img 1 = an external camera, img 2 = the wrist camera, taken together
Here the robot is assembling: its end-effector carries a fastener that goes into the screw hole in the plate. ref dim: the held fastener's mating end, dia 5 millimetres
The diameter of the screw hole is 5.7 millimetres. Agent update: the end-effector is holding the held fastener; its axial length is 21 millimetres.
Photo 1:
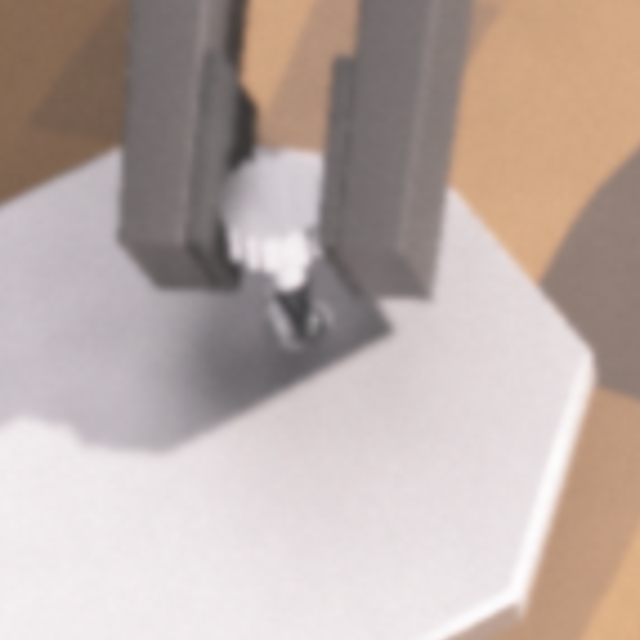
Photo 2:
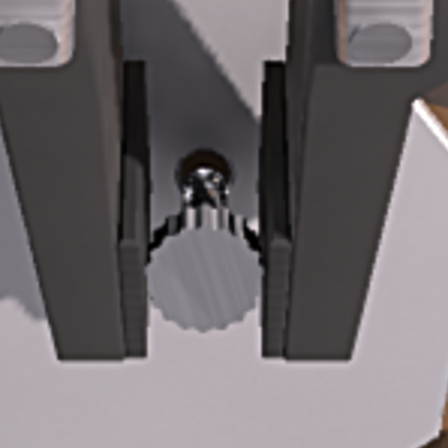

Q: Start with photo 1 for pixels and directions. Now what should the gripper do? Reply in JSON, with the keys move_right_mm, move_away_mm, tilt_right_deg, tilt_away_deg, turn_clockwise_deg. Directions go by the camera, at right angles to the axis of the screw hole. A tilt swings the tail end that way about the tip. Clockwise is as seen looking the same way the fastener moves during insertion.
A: {"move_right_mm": 0.5, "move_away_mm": 1.4, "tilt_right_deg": 0, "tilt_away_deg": 0, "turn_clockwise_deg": 0}
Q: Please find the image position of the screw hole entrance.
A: (298, 321)
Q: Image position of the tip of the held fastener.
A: (295, 331)
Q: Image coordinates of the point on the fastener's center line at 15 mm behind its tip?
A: (279, 236)
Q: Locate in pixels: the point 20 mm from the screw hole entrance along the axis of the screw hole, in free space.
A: (278, 193)
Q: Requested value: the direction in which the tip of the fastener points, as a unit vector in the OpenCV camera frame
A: [0.04, 0.75, 0.66]
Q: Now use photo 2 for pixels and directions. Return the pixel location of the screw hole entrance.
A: (205, 175)
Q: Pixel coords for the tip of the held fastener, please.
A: (204, 188)
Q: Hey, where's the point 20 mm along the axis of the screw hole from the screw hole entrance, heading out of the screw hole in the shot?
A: (205, 261)
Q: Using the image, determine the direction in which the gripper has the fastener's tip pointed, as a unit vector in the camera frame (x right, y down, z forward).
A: [0.00, -0.48, 0.88]
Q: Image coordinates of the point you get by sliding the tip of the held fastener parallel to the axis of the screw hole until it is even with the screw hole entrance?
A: (204, 187)
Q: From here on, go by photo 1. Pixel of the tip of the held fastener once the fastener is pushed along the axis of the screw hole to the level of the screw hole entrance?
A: (295, 332)
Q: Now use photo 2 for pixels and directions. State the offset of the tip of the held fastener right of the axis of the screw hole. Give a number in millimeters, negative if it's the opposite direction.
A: -0.1
